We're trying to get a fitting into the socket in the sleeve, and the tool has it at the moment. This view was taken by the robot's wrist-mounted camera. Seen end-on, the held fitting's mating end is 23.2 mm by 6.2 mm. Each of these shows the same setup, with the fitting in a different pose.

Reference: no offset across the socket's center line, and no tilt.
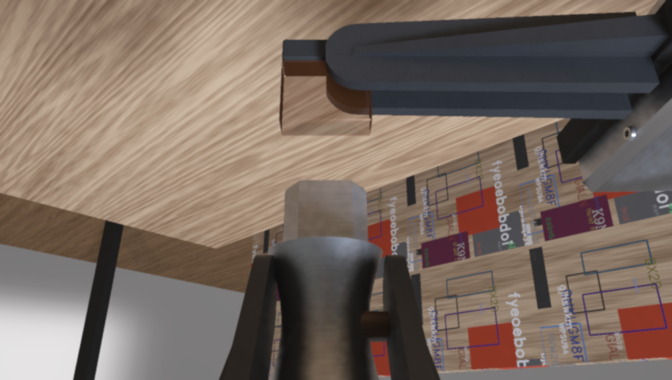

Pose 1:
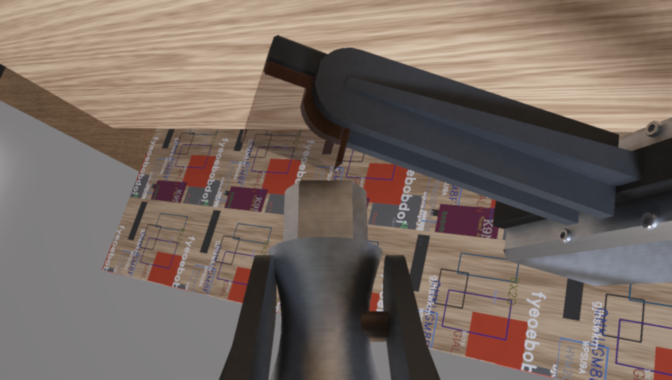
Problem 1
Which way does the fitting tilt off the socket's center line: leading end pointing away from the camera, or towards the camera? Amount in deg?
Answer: away, 9°

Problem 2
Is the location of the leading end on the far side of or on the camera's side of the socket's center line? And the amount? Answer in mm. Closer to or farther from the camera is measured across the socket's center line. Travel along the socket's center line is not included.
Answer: far side, 7 mm

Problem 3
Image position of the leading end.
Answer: (325, 184)

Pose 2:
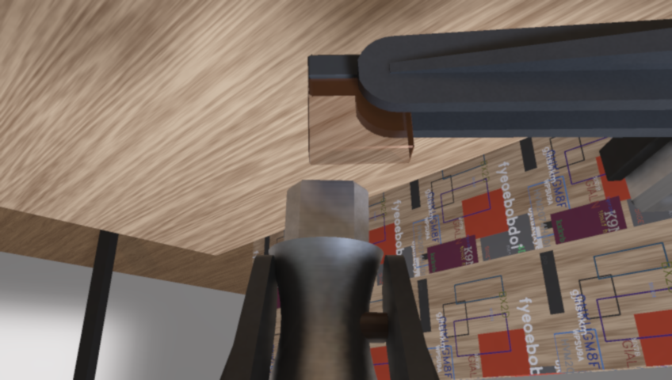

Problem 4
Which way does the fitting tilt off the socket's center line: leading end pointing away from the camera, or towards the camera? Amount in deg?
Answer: 0°

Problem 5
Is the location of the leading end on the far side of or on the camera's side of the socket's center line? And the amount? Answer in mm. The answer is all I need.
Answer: far side, 13 mm

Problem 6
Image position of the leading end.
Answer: (327, 184)

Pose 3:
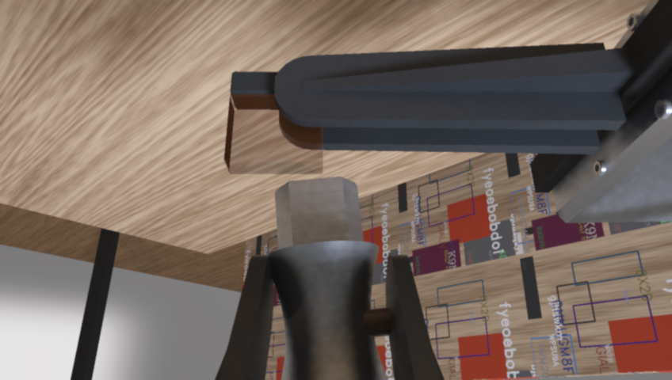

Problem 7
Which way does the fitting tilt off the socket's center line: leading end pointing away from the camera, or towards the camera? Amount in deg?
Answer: towards, 5°

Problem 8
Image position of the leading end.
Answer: (315, 182)

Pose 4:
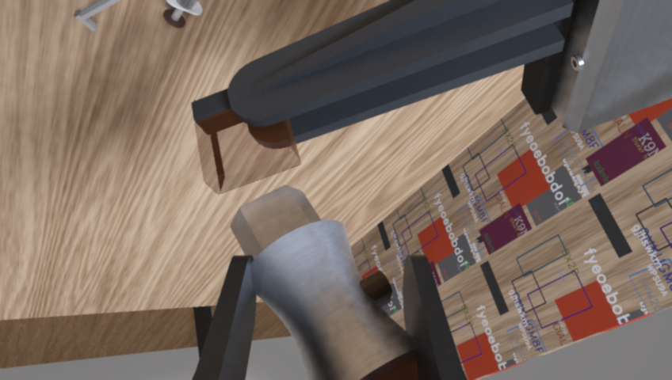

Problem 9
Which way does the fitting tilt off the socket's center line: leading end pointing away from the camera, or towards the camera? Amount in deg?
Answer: away, 5°

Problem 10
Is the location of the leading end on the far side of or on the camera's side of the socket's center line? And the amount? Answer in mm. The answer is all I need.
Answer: far side, 3 mm

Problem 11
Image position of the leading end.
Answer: (264, 201)

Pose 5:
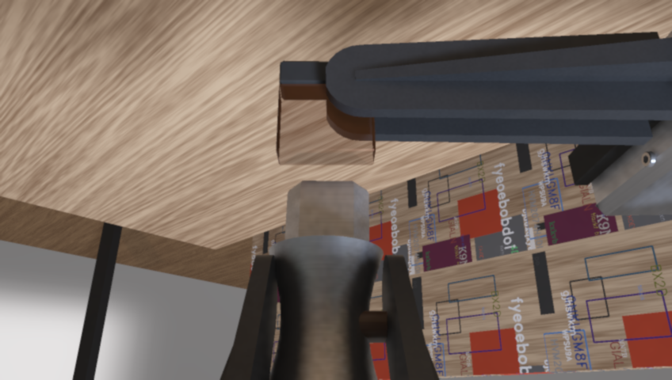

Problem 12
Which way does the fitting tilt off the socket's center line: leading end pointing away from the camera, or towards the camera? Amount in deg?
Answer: away, 2°

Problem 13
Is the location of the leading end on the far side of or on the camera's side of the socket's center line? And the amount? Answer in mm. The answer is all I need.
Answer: far side, 6 mm

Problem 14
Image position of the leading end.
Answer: (327, 185)

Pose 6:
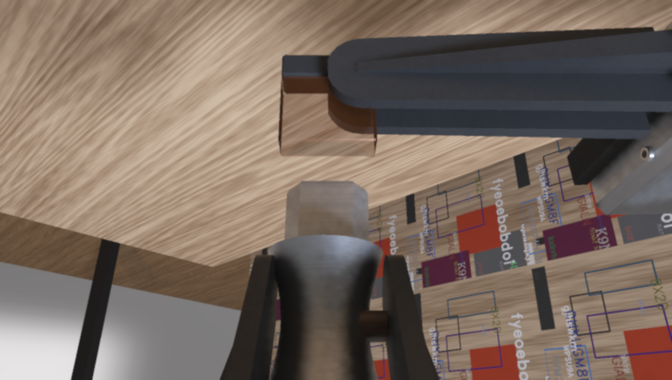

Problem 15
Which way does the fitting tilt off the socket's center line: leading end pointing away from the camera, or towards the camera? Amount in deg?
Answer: 0°

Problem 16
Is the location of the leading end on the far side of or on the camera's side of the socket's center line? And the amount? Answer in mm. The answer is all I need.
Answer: far side, 7 mm

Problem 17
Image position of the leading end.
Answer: (326, 185)

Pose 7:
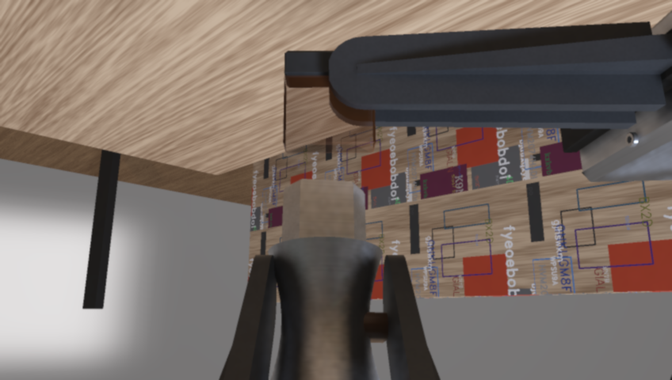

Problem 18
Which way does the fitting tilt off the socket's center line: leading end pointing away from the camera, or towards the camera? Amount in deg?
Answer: away, 10°

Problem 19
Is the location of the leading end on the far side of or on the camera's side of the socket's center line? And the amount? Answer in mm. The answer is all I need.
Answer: camera's side, 5 mm

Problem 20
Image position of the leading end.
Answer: (325, 184)
